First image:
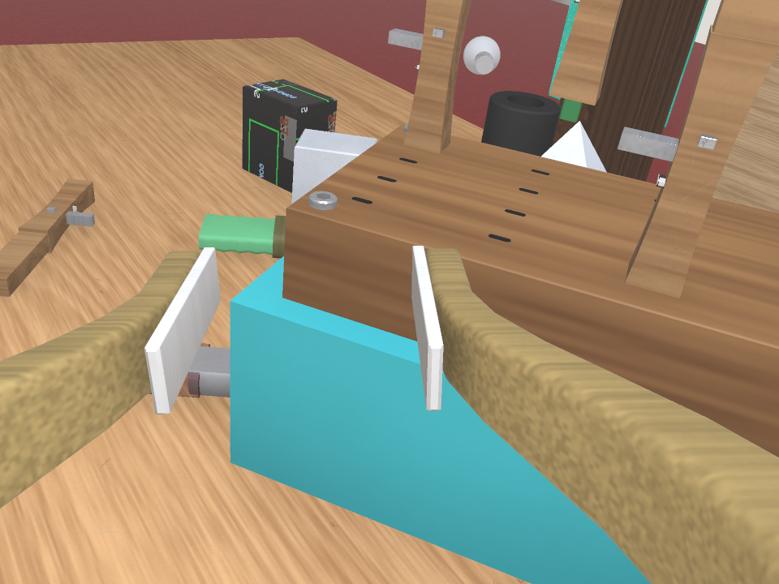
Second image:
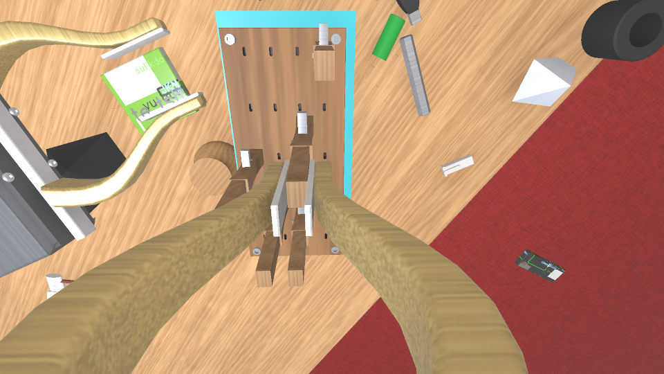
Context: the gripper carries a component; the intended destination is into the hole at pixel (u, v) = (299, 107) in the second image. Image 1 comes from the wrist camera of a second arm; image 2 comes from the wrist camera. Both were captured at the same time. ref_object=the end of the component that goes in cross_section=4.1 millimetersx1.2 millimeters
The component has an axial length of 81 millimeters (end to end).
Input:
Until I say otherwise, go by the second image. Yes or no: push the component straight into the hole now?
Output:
No. Shift the component 3.8 mm to the left and 4.3 mm toward the top of the picture. Then push it straight in.
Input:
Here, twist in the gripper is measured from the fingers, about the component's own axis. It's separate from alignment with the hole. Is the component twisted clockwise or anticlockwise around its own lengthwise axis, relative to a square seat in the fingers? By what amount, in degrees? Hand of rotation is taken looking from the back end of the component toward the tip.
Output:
Unclear from this view: somewhere between 10 deg clockwise and 24 deg anticlockwise. A closer look or another angle would help.
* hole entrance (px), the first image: (528, 191)
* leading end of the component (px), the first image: (567, 120)
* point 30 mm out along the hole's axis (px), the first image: (560, 59)
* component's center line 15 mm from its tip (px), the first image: (587, 51)
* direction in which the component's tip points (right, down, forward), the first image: [-0.14, 0.84, 0.52]
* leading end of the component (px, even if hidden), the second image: (305, 122)
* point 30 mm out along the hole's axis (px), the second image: (296, 120)
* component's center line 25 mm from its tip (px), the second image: (303, 137)
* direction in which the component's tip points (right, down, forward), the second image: [-0.04, -0.45, 0.89]
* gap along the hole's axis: 17.0 mm
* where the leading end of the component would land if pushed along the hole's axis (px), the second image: (306, 114)
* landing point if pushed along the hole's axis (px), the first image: (549, 190)
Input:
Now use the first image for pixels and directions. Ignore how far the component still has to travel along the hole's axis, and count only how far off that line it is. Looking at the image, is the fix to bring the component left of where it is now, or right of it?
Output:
The fix is to bring it left.
